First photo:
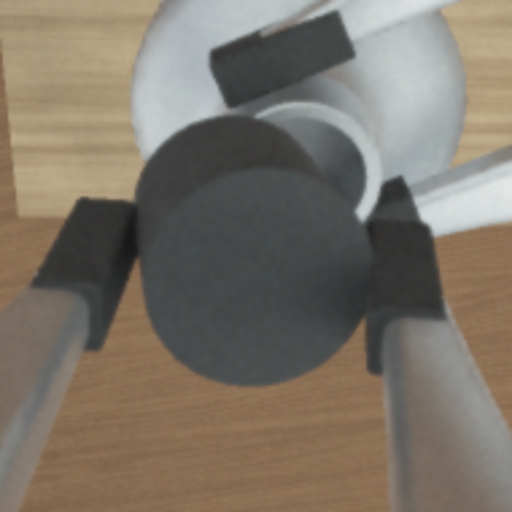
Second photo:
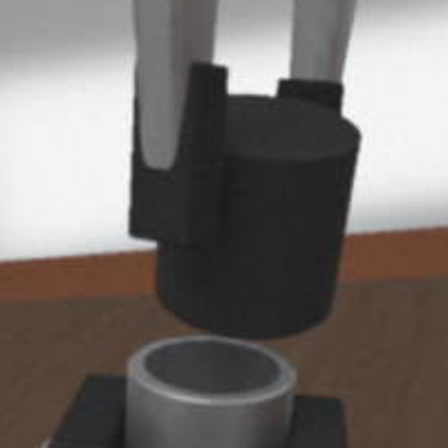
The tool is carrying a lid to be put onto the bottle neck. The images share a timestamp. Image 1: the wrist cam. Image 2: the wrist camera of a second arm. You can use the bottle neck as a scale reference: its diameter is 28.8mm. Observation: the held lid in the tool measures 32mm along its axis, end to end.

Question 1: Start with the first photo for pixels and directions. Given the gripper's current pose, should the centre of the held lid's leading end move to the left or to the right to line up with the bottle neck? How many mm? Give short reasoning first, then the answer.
Leading end at [228, 207], bottle neck at [300, 179]
Gap along the axis ≈ 10.1 mm
Pushed straight on, it lands at [231, 183]
Its miss has a component of 69.2 px to the left
Scale that way ≈ 5.6 px/mm
Offset = 69.2 / 5.6 = 12.4 mm
Answer: 12.4 mm right
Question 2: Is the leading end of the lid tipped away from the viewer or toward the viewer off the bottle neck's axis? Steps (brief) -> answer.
Leading end at [228, 207]
30 mm back along its center line: [258, 276]
If it were straight, that would be at [218, 299]
The difference has a component of 22.1 px toward the viewer
At about 6.23 px/mm, that's 22.1 / 6.23 = 3.5 mm
Its tail end leans asin(3.5 / 30) = 7° that way, so its leading end points away from the viewer
Answer: Away
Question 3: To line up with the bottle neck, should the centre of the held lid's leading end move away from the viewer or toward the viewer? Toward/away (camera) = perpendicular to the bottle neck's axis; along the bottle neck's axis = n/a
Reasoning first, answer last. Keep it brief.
The first photo: leading end at [228, 207], bottle neck at [300, 179]
The second photo: leading end at [244, 291], bottle neck at [212, 365]
Let g be the gap along the axis, d the offset away from the first photo's camera, and s the offset to the right in the first photo
s ≈ -12.4 mm
In the first photo it looks 4.2 mm out along the axis: 0.4 g + 0.91 d + 0.08 s = 4.2
In the second photo it looks 13.7 mm out along the axis: 0.92 g + 0.18 d - 0.34 s = 13.7
Solving: g = 10.1 mm, d = 1.3 mm
Answer: Toward
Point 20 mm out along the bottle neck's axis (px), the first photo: [303, 230]
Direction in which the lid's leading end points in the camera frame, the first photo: [-0.16, -0.25, 0.95]
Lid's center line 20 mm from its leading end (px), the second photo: [255, 189]
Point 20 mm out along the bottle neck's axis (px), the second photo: [220, 252]
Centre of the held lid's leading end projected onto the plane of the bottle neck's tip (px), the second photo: [239, 343]
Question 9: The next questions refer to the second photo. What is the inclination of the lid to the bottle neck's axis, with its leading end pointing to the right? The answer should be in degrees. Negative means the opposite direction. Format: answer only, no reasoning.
-1
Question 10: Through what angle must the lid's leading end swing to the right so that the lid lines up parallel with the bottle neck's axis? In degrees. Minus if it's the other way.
1
